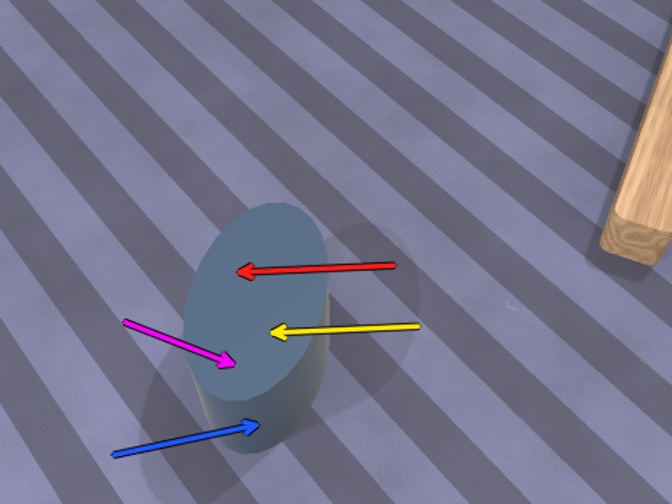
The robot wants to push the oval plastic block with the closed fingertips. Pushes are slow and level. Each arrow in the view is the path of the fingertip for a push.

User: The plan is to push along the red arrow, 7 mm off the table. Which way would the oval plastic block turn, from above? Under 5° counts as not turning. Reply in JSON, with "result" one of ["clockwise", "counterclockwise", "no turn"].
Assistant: {"result": "counterclockwise"}
